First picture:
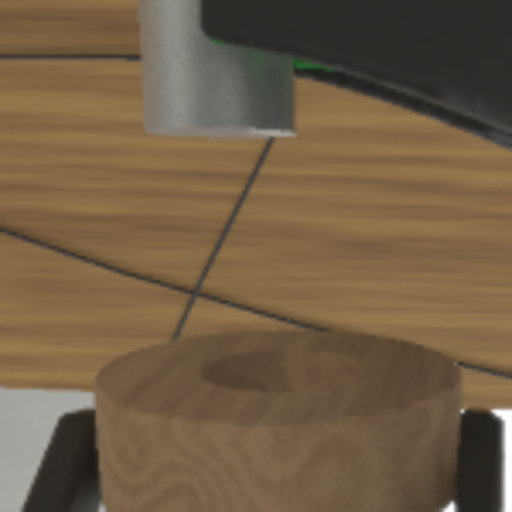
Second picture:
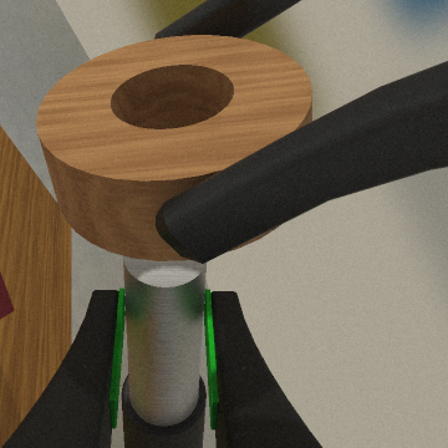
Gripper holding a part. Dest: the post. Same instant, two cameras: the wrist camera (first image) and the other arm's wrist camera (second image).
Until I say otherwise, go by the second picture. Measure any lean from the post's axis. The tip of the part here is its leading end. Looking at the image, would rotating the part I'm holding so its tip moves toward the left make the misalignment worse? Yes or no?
No

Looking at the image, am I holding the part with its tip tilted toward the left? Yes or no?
No

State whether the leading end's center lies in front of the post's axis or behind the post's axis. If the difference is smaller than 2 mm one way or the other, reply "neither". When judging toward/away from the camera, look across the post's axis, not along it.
in front

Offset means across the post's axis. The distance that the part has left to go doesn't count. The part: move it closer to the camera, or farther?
Farther

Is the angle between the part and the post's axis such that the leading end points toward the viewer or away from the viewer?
toward

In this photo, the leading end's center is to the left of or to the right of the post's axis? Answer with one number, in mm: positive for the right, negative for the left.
+3

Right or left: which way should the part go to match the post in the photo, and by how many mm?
Left, 3 mm
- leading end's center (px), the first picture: (283, 369)
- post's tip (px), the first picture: (221, 132)
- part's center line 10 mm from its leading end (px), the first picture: (286, 457)
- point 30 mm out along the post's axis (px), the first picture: (233, 412)
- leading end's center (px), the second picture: (182, 168)
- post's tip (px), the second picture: (165, 253)
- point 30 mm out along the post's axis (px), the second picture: (166, 118)
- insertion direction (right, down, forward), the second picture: [0.00, 0.83, 0.55]
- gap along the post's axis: 25 mm
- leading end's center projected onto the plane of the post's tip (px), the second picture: (179, 279)
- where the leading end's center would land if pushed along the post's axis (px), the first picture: (275, 131)

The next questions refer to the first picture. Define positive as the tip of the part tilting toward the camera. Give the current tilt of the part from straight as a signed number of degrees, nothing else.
8

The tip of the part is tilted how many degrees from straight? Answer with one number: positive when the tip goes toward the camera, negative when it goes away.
+8°
